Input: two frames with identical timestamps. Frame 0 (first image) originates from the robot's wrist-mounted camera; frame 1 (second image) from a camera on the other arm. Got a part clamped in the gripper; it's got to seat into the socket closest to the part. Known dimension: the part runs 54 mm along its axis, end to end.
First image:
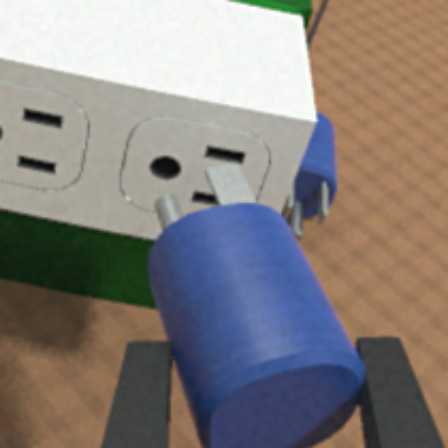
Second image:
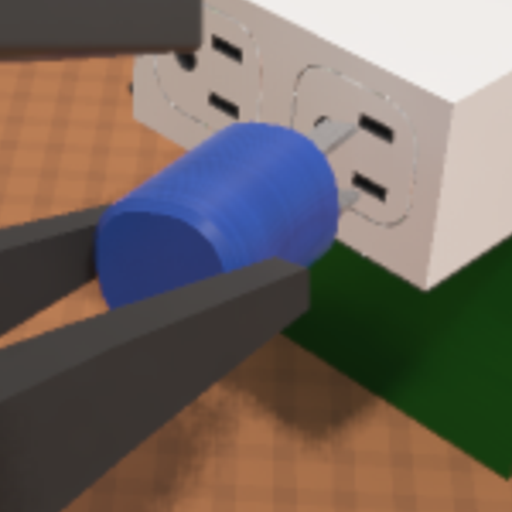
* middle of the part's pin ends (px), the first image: (195, 197)
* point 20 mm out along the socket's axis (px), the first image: (189, 243)
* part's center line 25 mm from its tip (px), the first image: (230, 284)

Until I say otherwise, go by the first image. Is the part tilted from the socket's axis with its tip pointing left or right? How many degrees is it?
16 deg left

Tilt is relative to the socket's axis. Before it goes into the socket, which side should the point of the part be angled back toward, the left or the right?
It should be angled back toward the right.

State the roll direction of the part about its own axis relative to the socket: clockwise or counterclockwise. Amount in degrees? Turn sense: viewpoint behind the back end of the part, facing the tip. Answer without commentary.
13 deg counterclockwise

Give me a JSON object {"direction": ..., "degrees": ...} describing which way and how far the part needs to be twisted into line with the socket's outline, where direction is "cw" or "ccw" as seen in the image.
{"direction": "cw", "degrees": 13}
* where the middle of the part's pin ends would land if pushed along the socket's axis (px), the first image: (197, 164)
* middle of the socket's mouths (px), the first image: (193, 173)
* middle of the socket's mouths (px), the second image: (351, 146)
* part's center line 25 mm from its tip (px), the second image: (251, 208)

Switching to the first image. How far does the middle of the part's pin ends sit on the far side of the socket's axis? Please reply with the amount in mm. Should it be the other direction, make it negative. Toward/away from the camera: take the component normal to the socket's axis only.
-2.4
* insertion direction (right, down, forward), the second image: [0.70, -0.38, 0.60]
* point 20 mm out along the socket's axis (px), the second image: (276, 187)
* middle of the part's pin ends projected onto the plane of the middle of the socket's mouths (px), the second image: (353, 135)

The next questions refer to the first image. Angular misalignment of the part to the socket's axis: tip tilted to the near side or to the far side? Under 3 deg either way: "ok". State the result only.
far side

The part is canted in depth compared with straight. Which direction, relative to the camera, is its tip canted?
Away from the camera
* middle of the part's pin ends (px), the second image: (317, 155)

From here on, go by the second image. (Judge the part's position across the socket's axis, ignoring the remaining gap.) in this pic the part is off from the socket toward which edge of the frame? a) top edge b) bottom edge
a

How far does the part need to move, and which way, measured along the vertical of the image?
1.5 mm toward the bottom

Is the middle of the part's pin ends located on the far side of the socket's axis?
no

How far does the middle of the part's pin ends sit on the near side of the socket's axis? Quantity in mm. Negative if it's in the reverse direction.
1.9
